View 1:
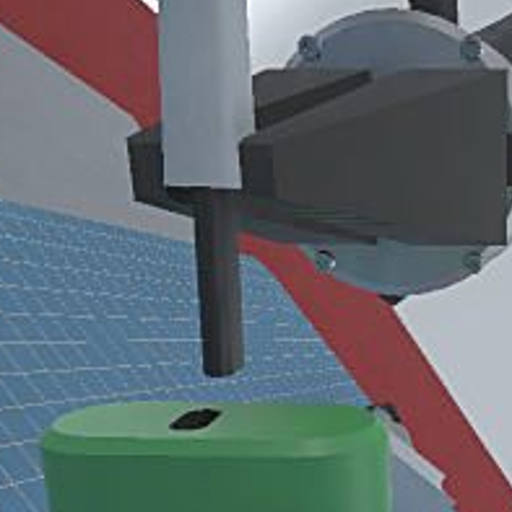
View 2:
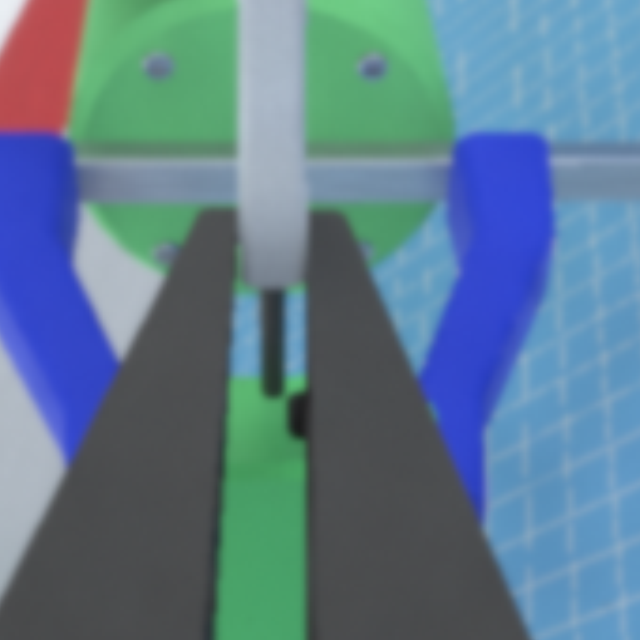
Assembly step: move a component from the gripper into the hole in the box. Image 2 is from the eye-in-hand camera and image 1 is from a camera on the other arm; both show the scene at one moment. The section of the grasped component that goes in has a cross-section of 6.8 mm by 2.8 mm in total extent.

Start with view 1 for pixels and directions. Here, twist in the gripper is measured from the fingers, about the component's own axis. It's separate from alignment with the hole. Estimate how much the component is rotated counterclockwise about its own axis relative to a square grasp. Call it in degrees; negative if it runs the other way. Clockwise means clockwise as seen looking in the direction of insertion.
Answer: 3
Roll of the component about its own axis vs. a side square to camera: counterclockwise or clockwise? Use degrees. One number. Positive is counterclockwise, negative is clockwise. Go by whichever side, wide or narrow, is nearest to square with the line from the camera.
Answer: -17
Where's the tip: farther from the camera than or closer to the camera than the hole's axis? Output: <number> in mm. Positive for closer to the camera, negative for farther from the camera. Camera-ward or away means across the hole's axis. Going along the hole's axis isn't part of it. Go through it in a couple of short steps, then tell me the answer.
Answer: View 1: tip at (224, 370), hole at (196, 419)
View 2: tip at (272, 377), hole at (303, 415)
Let g be the gap along the axis, d the offset away from view 1's camera, and s the offset to the right in view 1
s ≈ 3.1 mm
In view 1 it looks 4.6 mm out along the axis: 0.96 g + 0.27 d = 4.6
In view 2 it looks 3.9 mm out along the axis: 0.71 g - 0.65 d - 0.28 s = 3.9
Solving: g = 5.2 mm, d = -1.6 mm
Final answer: 1.6
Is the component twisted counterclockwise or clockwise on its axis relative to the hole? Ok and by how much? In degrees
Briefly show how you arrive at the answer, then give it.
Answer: Across its tip, its midline runs from (210, 370) to (238, 371)
Matched to the hole, that would run from (210, 370) to (238, 371)
So it's rolled about 0°
Final answer: 0°
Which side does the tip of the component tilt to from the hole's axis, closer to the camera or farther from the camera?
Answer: Closer
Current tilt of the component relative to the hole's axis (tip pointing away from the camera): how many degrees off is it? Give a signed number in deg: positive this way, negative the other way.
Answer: -2
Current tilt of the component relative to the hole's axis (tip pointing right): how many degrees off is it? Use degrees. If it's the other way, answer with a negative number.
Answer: -1
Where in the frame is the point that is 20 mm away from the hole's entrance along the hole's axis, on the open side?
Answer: (176, 215)
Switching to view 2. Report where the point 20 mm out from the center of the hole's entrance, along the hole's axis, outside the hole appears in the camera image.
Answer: (308, 274)
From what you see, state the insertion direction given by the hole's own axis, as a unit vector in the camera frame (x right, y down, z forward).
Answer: [-0.06, 0.81, 0.58]
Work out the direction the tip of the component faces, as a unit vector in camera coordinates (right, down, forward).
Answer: [-0.05, 0.79, 0.61]
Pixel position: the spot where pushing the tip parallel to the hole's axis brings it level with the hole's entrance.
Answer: (271, 412)
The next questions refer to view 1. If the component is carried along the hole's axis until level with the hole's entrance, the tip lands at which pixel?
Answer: (228, 421)
